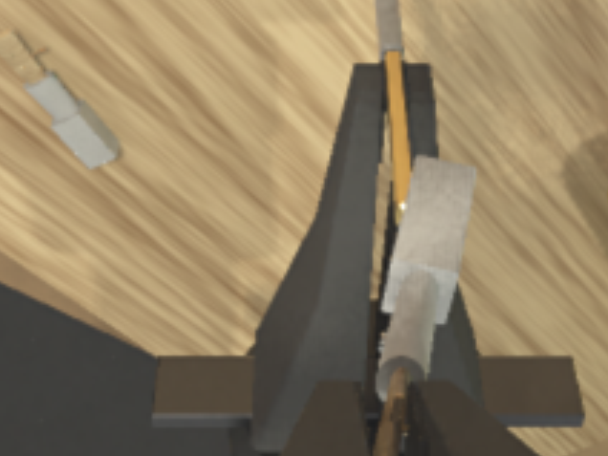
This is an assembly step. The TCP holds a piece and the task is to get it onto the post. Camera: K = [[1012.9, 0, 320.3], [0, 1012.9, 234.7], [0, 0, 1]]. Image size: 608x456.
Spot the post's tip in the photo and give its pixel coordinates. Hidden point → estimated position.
(405, 217)

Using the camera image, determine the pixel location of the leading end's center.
(440, 187)

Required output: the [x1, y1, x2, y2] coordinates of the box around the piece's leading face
[405, 153, 477, 219]

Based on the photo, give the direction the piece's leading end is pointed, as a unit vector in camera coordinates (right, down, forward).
[0.22, -0.72, 0.66]

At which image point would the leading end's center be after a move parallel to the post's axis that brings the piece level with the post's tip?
(439, 181)

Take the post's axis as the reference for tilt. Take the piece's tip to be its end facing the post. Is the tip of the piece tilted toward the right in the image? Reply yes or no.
yes

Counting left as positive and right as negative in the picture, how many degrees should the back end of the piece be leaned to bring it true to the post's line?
-12.8°

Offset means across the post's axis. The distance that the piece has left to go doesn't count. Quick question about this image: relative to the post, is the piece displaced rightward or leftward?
It's displaced rightward.

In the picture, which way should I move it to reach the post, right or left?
left

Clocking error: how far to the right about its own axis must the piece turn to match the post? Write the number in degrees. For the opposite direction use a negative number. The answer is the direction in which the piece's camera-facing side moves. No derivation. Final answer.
-3.5

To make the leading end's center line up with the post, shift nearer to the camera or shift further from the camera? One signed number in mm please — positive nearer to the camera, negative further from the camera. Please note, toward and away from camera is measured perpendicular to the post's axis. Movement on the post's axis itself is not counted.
-8

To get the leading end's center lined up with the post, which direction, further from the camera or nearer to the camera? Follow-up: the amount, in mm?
8 mm further

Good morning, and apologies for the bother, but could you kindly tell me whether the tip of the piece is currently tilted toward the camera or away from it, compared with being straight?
Away

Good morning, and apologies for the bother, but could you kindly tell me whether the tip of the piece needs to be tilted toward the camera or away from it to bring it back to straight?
Toward
